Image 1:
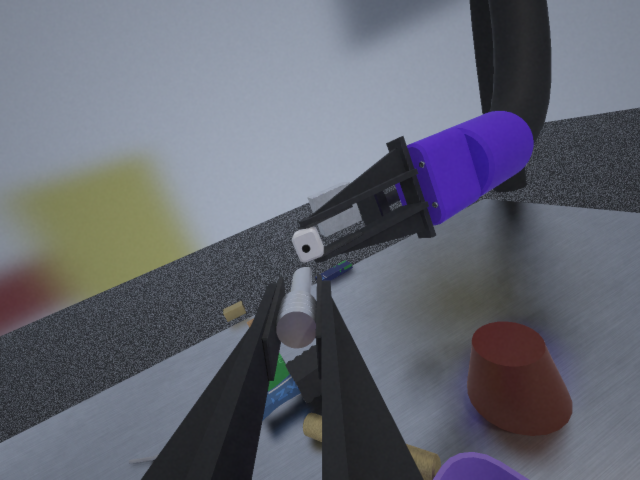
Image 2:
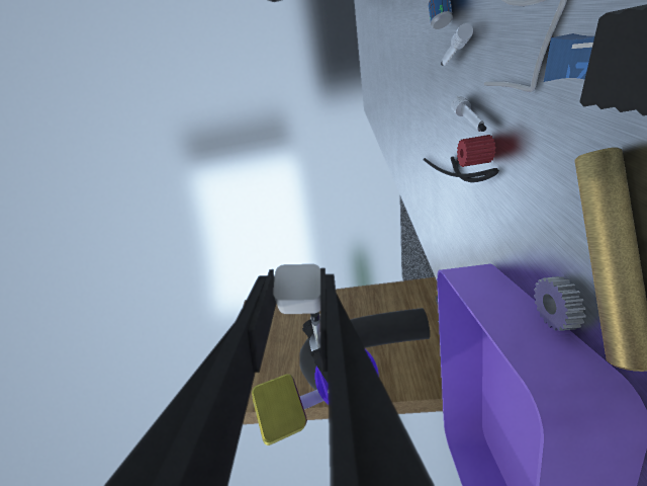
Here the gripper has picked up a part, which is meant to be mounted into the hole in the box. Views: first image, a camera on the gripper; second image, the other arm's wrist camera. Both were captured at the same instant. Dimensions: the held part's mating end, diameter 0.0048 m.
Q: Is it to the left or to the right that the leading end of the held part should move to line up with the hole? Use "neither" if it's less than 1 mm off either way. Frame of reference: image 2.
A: Left

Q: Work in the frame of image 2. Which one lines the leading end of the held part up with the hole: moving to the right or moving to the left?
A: Left

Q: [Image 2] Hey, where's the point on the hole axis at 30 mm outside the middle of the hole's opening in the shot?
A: [306, 318]

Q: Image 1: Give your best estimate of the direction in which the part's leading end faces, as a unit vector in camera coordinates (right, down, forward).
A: [-0.01, -0.21, 0.98]

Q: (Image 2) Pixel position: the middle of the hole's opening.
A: [302, 294]

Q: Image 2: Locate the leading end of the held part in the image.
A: [314, 313]

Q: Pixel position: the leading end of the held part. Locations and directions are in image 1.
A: [302, 268]

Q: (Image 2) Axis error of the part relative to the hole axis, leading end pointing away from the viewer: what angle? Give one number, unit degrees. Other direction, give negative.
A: +1.7

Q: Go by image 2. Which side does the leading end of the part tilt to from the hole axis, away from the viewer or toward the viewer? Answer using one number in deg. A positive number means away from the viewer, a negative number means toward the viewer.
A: +1.7

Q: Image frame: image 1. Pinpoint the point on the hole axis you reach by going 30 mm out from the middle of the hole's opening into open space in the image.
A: [302, 261]

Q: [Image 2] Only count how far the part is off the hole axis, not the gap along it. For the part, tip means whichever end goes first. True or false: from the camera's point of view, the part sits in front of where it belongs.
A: False

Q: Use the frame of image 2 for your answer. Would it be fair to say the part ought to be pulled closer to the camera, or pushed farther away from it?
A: pulled

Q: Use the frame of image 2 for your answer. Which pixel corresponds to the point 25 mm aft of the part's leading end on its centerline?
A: [317, 329]

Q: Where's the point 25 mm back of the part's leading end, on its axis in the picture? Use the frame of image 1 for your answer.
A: [301, 285]

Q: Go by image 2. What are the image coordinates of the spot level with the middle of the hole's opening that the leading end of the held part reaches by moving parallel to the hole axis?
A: [312, 290]

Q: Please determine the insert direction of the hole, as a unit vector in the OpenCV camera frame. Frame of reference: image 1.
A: [0.02, -0.19, 0.98]

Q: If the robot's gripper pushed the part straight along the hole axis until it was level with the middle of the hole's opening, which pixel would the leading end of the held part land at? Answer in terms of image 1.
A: [305, 256]

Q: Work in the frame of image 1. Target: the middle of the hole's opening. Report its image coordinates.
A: [306, 248]

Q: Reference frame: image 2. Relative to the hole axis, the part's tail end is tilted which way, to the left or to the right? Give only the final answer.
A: Right

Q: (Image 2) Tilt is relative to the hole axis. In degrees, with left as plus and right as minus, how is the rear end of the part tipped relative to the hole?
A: -1.7°
